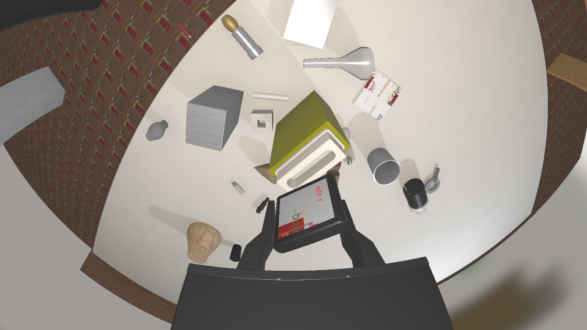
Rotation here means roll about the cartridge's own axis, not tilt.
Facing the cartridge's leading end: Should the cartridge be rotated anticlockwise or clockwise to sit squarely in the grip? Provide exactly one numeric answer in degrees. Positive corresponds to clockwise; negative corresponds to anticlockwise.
-30.5

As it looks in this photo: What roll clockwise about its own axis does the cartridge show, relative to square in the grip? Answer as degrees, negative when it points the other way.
-30.5
